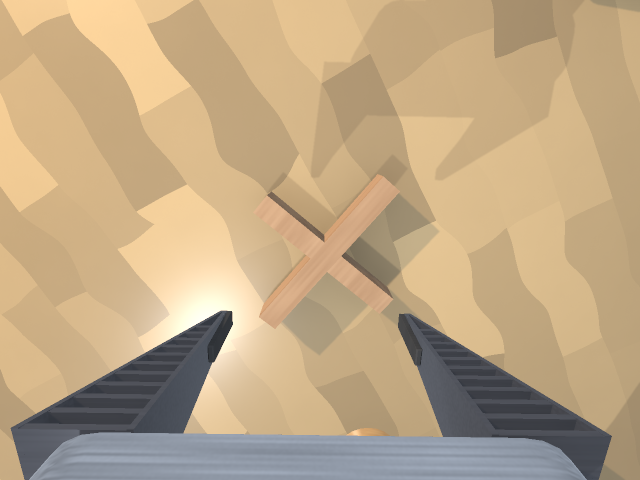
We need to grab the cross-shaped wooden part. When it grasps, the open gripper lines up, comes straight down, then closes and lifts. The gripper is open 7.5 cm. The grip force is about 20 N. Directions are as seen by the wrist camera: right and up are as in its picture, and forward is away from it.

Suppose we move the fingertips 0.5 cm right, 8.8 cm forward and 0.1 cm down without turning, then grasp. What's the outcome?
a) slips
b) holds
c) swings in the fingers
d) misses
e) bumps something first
e

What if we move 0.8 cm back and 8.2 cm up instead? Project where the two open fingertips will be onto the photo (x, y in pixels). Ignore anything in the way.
(227, 129) and (402, 133)

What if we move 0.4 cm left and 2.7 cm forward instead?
(238, 305) and (378, 307)
